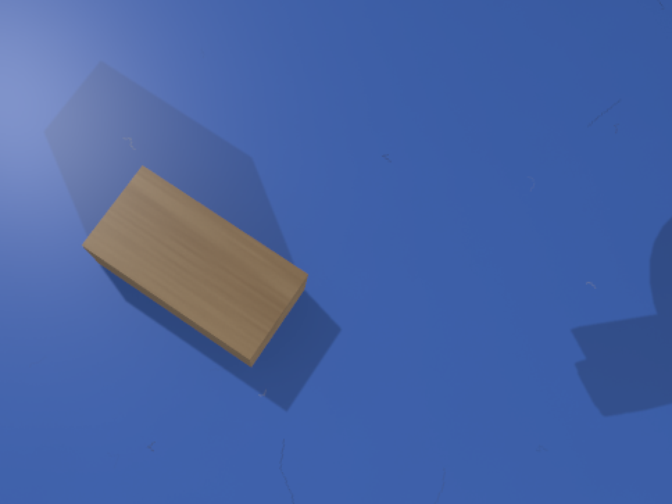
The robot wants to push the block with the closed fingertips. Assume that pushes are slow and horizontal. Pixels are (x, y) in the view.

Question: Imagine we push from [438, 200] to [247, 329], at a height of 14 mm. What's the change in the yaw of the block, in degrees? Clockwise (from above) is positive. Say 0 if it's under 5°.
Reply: 31
